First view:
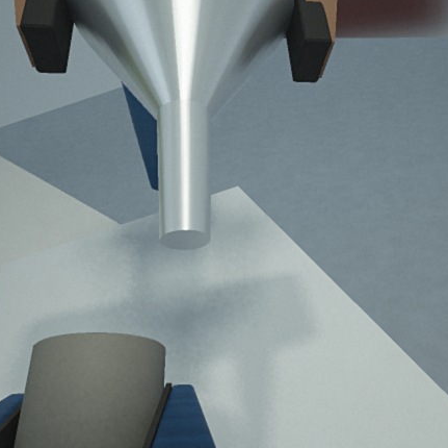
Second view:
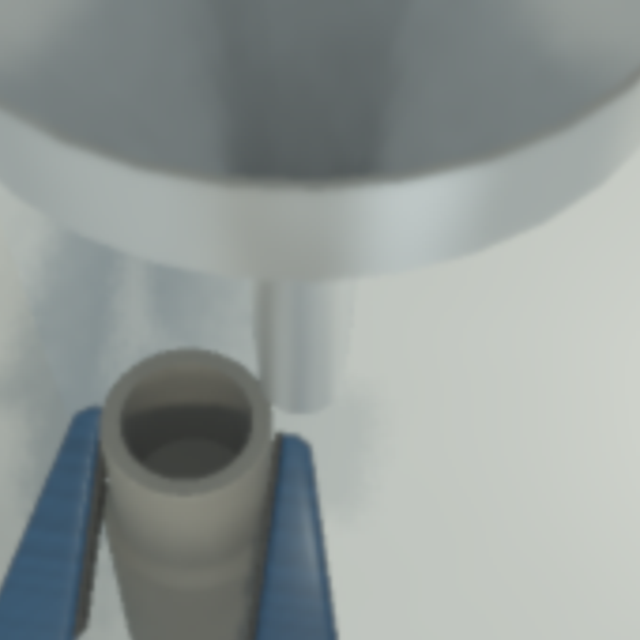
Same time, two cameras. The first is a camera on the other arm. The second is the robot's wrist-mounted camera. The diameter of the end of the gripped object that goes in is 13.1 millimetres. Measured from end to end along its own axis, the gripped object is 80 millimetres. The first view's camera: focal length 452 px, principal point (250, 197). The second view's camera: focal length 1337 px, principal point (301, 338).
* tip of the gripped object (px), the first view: (185, 240)
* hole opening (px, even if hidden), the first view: (101, 347)
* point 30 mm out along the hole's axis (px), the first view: (117, 209)
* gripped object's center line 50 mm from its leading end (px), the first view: (183, 63)
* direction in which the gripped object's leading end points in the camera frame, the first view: [0.08, 0.88, -0.47]
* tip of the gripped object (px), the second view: (301, 377)
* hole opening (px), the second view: (186, 420)
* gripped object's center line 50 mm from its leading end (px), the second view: (301, 112)
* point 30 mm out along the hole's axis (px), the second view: (176, 298)
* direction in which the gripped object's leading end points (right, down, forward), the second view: [0.00, 0.51, 0.86]
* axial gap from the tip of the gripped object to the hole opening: 20.4 mm
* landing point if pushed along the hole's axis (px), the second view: (296, 453)
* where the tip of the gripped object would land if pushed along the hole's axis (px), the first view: (182, 340)
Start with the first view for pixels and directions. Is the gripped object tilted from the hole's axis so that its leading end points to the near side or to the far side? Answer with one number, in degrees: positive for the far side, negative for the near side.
2
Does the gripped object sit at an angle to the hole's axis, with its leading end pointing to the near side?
no
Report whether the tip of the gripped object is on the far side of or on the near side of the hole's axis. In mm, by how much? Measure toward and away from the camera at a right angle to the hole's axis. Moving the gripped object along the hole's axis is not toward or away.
near side, 6.3 mm
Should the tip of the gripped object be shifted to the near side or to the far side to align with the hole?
far side
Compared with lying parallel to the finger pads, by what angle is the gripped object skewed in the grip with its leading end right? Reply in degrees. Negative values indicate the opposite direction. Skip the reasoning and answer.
0
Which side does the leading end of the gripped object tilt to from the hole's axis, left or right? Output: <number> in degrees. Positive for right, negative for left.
2
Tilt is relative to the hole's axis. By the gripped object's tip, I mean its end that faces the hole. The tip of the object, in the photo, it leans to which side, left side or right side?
right
